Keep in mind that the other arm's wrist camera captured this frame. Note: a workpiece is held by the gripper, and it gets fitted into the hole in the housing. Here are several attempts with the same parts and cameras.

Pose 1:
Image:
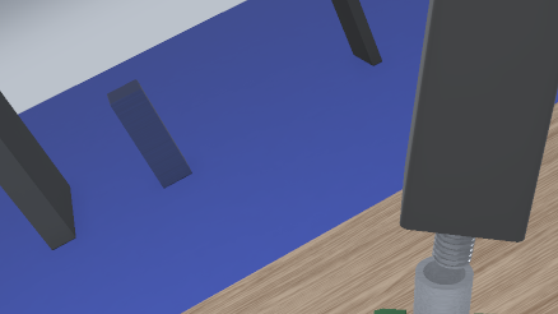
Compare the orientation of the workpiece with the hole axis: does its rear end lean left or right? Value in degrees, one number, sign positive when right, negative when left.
+4
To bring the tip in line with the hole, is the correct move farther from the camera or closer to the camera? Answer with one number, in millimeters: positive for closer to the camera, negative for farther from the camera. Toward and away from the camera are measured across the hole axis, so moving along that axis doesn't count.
-1.5
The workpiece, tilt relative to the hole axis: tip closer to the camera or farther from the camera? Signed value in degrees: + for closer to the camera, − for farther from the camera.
-2
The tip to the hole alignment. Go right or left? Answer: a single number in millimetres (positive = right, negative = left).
-1.1
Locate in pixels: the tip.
(451, 257)
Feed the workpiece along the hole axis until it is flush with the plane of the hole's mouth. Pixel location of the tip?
(449, 276)

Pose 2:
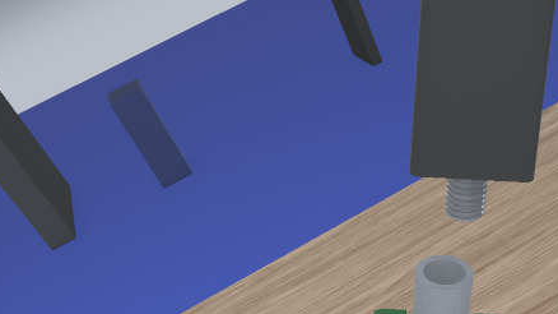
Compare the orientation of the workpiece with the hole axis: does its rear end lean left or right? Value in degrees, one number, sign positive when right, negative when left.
0
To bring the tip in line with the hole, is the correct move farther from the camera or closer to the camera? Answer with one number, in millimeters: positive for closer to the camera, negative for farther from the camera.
+5.7
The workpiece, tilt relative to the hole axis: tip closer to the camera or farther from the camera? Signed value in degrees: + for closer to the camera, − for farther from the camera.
0
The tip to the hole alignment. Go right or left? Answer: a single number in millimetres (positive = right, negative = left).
-2.9
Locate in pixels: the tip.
(464, 211)
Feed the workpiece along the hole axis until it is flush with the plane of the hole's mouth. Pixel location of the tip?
(460, 257)
